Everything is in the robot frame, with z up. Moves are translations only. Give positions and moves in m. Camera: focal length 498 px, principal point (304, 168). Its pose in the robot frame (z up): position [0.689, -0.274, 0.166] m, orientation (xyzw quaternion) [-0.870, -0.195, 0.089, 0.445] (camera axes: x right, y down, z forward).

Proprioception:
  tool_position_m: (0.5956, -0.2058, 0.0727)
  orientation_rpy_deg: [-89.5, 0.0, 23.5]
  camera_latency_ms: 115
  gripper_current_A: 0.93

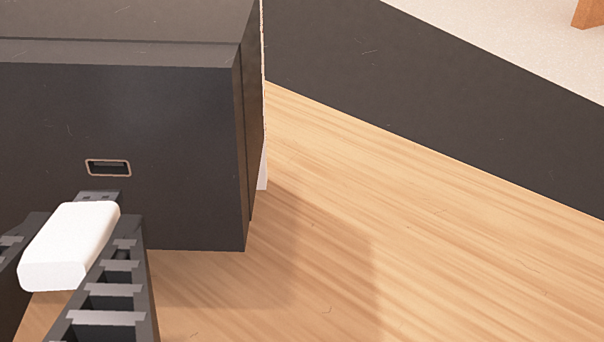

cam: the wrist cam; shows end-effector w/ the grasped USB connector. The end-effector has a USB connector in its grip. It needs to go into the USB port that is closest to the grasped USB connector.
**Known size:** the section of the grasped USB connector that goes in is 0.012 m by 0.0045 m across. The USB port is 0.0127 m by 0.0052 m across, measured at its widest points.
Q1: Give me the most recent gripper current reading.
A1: 0.93 A
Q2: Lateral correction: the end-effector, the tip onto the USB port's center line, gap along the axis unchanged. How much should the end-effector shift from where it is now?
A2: (-0.0028, -0.0012, -0.0001)
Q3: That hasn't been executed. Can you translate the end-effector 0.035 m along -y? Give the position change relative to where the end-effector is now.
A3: (0.0000, -0.0350, 0.0000)
